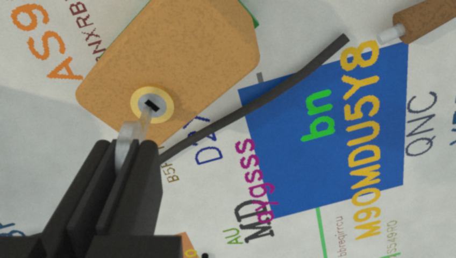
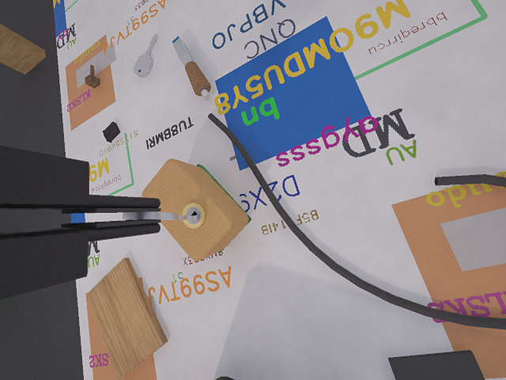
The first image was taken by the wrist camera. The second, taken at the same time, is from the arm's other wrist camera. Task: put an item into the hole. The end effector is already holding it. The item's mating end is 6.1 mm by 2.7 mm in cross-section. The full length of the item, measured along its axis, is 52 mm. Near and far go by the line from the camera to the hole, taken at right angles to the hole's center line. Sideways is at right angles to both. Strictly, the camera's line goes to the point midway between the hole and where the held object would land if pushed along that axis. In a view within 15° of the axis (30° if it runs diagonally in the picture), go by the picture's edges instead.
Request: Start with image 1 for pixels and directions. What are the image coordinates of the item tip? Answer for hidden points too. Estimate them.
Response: [148, 110]
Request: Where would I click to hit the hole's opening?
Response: [152, 105]
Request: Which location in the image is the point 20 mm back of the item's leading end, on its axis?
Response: [141, 133]
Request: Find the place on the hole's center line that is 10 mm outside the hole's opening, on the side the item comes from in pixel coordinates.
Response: [147, 119]
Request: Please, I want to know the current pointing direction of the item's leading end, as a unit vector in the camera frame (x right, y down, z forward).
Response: [-0.08, -0.48, 0.87]
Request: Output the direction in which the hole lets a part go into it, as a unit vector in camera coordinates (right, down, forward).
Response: [0.00, -0.60, 0.80]
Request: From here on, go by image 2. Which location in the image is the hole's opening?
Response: [193, 215]
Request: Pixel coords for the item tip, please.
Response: [195, 217]
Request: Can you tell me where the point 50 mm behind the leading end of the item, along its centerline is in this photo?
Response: [133, 215]
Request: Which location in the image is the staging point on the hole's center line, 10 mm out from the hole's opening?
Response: [185, 216]
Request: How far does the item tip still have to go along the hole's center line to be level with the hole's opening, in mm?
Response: 0 mm
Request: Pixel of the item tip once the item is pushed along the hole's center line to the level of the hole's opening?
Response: [196, 217]
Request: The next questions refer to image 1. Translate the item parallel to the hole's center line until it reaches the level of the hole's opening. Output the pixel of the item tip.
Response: [148, 110]
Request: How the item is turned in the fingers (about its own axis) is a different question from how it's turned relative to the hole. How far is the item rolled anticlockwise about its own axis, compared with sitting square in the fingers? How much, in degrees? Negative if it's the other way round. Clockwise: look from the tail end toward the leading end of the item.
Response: 0
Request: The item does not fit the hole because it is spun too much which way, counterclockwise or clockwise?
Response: clockwise
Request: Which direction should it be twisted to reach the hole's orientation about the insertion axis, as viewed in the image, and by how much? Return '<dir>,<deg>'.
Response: counterclockwise,44
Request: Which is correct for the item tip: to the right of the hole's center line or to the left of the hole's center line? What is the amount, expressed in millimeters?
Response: left, 1 mm
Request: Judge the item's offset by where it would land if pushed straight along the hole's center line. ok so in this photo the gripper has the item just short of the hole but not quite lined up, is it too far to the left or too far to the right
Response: too far to the left
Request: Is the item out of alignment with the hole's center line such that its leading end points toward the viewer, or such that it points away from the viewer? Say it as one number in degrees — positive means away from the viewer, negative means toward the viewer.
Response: 9
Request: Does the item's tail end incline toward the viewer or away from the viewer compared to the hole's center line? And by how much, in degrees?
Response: toward, 9°
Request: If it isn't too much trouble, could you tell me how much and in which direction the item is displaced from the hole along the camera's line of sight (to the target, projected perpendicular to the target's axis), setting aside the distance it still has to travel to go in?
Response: 3 mm away from the camera
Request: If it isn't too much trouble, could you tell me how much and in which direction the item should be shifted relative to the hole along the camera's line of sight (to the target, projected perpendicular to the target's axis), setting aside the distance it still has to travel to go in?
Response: 3 mm toward the camera
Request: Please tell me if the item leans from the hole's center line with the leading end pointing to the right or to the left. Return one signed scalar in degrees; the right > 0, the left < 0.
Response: -1
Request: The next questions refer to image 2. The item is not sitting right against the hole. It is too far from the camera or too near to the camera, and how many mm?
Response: Too near to the camera, by 2 mm.
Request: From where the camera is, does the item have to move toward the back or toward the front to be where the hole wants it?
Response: back
